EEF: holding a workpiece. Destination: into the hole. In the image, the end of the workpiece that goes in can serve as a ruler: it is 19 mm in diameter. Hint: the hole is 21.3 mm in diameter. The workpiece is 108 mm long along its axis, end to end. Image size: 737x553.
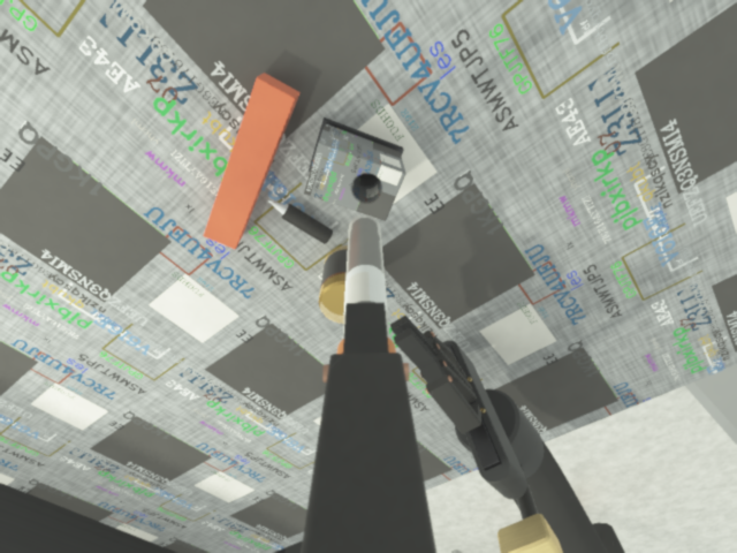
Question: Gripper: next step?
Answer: Shift the workpiece 2.2 mm right and 5.8 mm toward the camera. Then slide it straight in.
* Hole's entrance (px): (367, 188)
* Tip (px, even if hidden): (364, 228)
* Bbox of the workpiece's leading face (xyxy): [350, 215, 378, 240]
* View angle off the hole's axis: 21 degrees
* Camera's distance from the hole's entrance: 27.7 cm
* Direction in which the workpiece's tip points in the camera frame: [-0.02, -0.58, 0.81]
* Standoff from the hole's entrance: 49.8 mm
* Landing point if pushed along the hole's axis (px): (364, 196)
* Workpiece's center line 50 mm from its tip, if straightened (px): (365, 274)
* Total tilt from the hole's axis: 2 degrees
